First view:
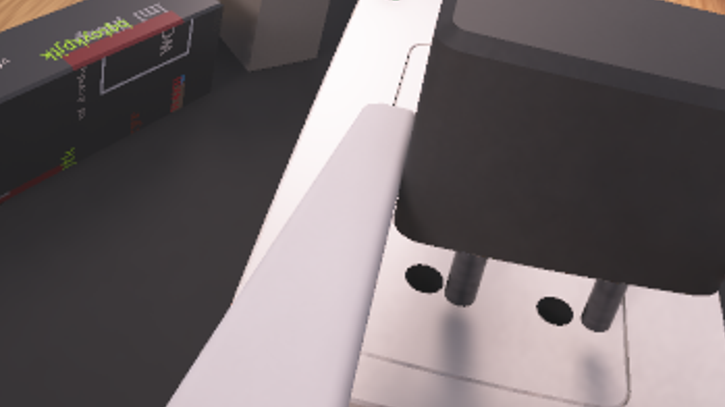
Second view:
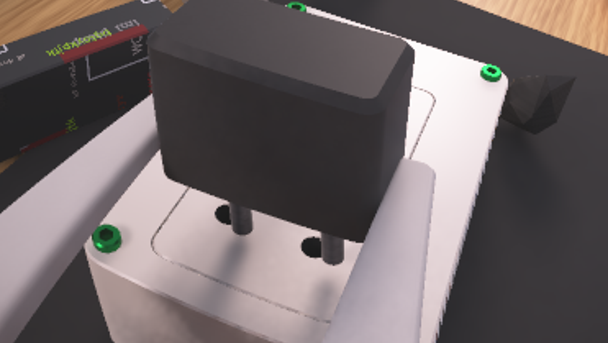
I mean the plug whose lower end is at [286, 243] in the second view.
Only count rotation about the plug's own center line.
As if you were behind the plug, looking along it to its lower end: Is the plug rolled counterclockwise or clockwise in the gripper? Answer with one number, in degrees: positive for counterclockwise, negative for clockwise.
0
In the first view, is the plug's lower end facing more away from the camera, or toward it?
away
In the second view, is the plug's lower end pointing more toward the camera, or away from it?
away
